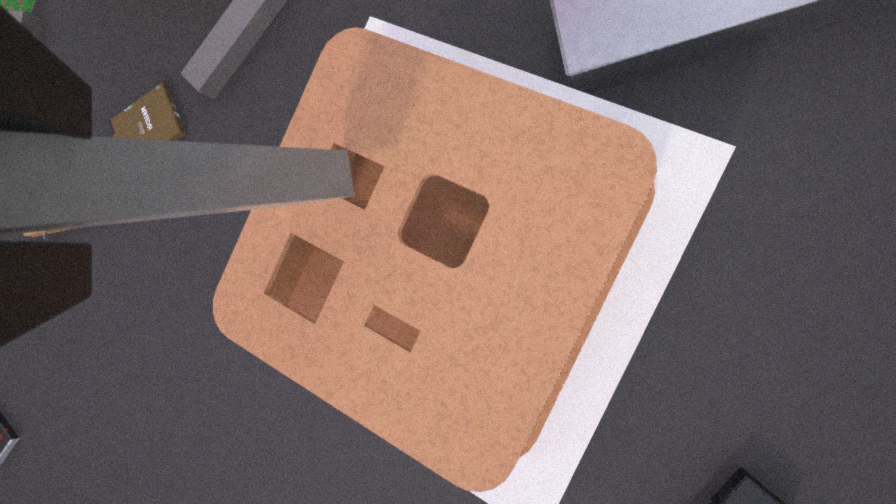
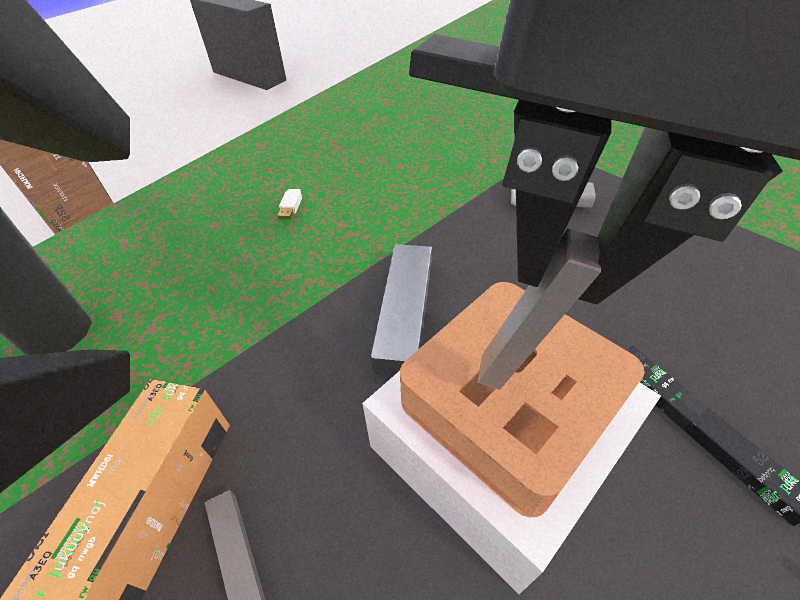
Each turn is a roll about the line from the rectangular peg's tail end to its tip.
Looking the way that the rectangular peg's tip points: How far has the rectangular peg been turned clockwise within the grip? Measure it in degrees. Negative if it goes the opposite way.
-6
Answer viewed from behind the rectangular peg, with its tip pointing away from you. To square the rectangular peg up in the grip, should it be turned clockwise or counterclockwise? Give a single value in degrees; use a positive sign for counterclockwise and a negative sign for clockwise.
-6
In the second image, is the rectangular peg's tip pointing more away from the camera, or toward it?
Away
